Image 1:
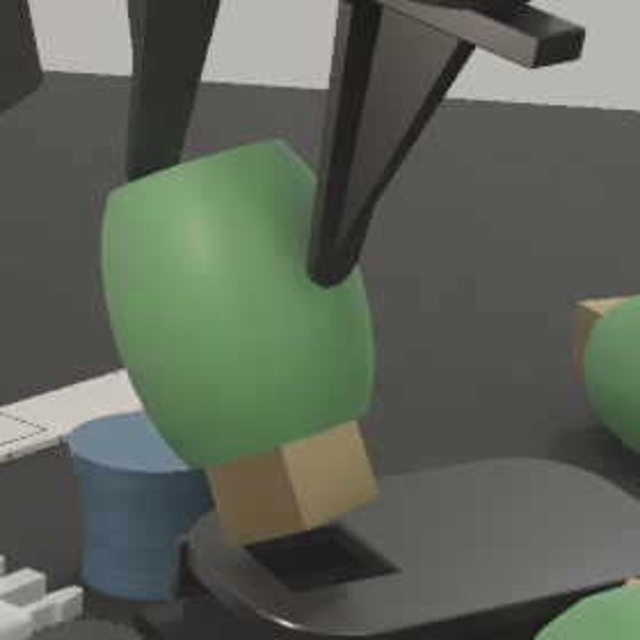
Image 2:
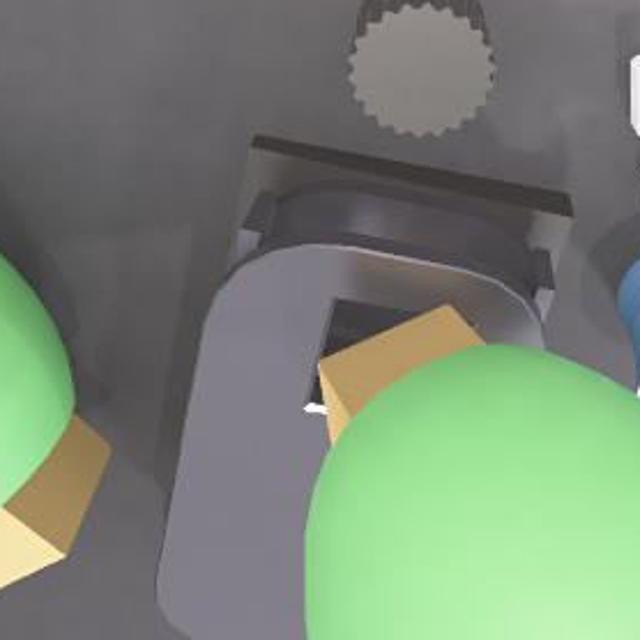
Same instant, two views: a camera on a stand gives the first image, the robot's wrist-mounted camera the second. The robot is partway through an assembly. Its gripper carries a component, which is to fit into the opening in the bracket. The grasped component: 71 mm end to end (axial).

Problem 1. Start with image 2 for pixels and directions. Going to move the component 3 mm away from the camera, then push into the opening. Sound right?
No. Tilt the component's rear end 30° left and 7° away from the camera, pivoting on its tip. Twist it 19° clockwise, as seen from its rear end. Then make that move, and slide it straight in.

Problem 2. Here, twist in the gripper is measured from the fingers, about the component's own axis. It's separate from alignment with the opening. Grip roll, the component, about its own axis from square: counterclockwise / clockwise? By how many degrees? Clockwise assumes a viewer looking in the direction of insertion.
0°

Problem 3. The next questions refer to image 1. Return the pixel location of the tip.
(304, 523)

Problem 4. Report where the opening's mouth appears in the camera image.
(316, 554)

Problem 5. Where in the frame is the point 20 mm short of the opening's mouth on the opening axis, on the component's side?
(327, 457)

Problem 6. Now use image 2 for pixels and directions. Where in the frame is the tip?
(390, 382)

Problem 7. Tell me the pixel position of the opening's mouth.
(390, 367)

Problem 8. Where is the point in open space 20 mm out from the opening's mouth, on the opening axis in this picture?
(374, 469)

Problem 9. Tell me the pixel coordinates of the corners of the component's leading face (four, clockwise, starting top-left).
(318, 360), (443, 305), (452, 401), (336, 462)

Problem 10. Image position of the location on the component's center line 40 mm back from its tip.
(534, 584)

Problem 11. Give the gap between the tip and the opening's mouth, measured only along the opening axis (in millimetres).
7 mm

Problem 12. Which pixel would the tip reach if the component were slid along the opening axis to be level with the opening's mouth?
(395, 351)

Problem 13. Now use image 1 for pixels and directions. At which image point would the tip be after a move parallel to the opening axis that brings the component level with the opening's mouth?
(301, 557)
